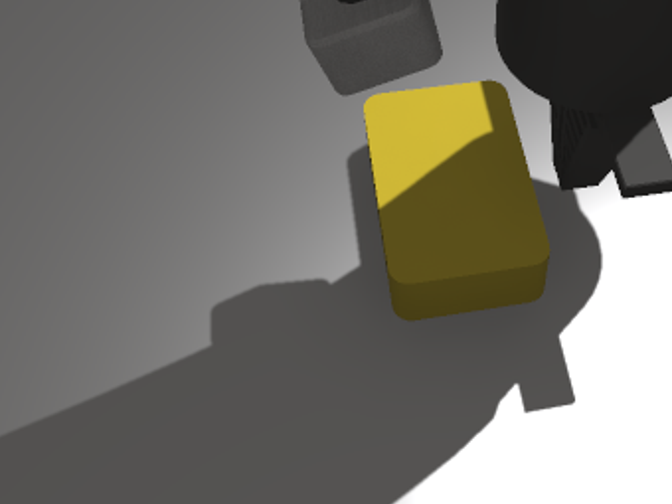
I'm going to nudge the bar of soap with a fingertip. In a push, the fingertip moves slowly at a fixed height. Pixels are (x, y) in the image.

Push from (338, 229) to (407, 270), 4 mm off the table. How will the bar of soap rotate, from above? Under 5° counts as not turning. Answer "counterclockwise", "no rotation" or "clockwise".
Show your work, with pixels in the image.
In the image, it goes mostly right.
The center of mass is at (452, 194). Projected to the push's height, it's at (452, 208).
The push's line passes below the center of mass.
Pushing right, below the center of mass, turns it counterclockwise.
Answer: counterclockwise
